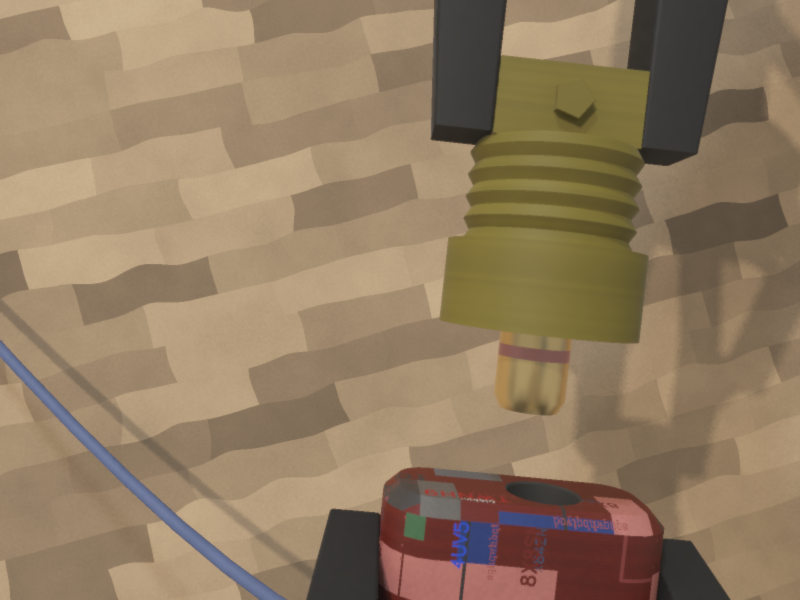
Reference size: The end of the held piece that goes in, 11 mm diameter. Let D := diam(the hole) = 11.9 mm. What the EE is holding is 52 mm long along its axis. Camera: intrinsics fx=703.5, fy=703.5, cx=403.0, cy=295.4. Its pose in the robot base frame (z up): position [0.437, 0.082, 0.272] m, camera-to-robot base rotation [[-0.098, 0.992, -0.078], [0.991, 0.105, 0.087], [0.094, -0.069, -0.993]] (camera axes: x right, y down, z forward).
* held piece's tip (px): (527, 409)
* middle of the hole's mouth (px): (542, 492)
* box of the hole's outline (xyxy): [507, 481, 579, 504]
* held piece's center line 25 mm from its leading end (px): (545, 249)
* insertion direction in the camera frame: [-0.11, 0.99, 0.02]
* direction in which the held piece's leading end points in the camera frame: [-0.11, 0.99, 0.02]
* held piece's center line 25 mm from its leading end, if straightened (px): (545, 249)
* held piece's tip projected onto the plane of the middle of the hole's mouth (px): (517, 501)
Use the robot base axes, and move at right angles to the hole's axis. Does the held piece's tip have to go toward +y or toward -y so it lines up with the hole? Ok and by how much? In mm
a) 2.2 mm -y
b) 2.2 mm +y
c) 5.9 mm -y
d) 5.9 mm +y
d
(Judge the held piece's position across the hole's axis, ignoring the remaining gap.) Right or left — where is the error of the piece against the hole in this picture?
Left
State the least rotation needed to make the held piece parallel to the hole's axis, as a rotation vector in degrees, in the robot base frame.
[0, 0, 0]
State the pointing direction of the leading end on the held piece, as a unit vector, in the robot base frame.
[1.00, 0.00, -0.10]
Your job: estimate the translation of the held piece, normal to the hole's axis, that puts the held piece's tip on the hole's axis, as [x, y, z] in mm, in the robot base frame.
[-0.6, 5.9, -6.2]
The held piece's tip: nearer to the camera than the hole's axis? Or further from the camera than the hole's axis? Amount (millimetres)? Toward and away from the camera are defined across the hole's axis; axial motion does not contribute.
7.6 mm nearer
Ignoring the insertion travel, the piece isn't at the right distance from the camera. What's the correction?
Move it farther from the camera.
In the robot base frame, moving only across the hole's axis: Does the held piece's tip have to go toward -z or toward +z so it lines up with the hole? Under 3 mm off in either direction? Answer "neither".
-z
